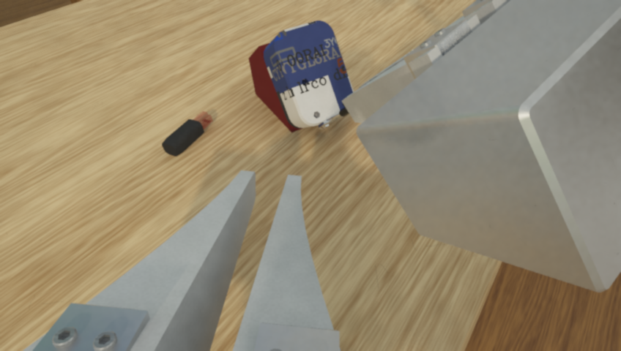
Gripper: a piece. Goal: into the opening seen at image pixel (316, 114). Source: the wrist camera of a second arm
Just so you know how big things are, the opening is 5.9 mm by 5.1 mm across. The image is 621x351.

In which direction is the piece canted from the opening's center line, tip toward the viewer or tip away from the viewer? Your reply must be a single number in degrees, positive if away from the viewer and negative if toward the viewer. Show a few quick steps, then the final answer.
Tip at (320, 127)
30 mm back along its center line: (339, 115)
If it were straight, that would be at (338, 124)
The difference has a component of 3.5 px away from the viewer
At about 1.26 px/mm, that's 3.5 / 1.26 = 2.8 mm
Its tail end leans asin(2.8 / 30) = 5° that way, so its tip points toward the viewer
Answer: -5

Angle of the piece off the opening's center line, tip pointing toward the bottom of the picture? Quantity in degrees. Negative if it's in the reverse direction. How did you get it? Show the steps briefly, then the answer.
Tip at (320, 127)
30 mm back along its center line: (339, 115)
If it were straight, that would be at (338, 124)
The difference has a component of 8.5 px toward the top of the picture
At about 1.42 px/mm, that's 8.5 / 1.42 = 6.0 mm
Its tail end leans asin(6.0 / 30) = 12° that way, so its tip points toward the bottom of the picture
Answer: 12

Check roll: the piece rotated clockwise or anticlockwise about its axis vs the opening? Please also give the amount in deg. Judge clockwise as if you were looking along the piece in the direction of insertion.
Can't tell exactly from this view: probably between 34° clockwise and 6° anticlockwise. I'd look again from closer, or from another side.

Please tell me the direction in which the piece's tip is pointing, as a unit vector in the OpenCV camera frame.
[-0.42, 0.15, 0.90]

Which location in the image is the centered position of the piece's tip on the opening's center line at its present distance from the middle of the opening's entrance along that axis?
(317, 114)

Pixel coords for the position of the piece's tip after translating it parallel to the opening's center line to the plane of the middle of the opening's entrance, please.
(320, 127)
